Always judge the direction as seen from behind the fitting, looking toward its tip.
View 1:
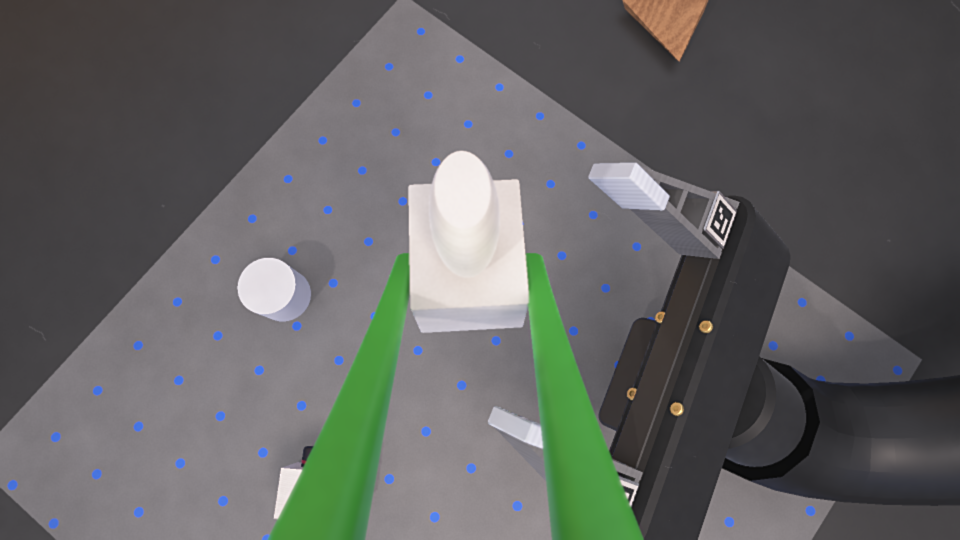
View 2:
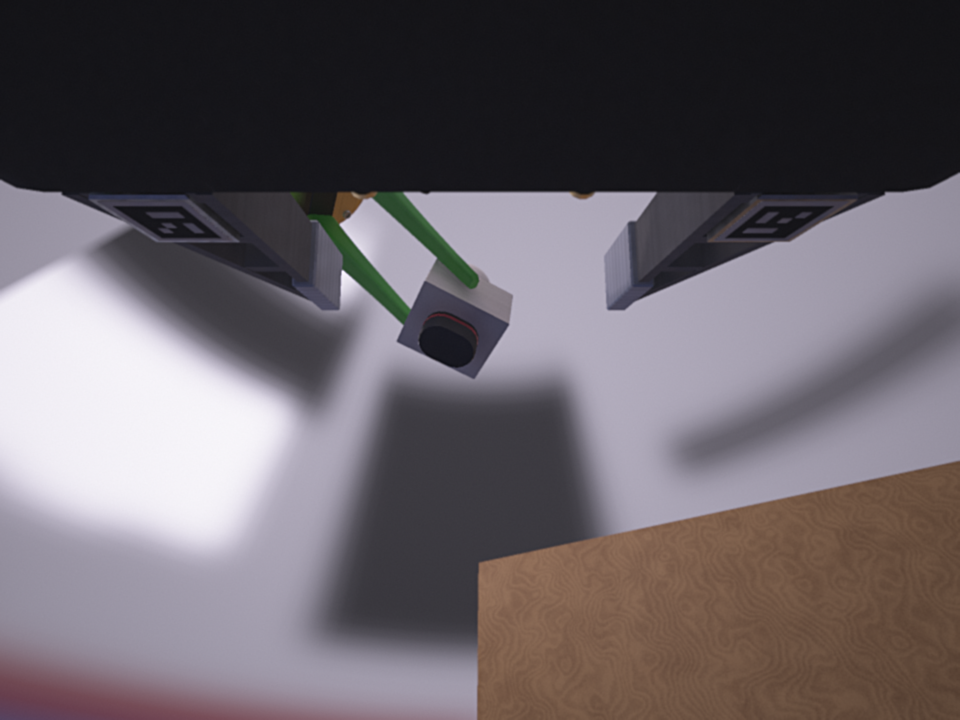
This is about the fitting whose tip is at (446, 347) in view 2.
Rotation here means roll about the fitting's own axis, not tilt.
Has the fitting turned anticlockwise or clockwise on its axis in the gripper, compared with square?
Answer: Anticlockwise

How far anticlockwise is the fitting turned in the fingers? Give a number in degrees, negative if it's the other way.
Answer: 3
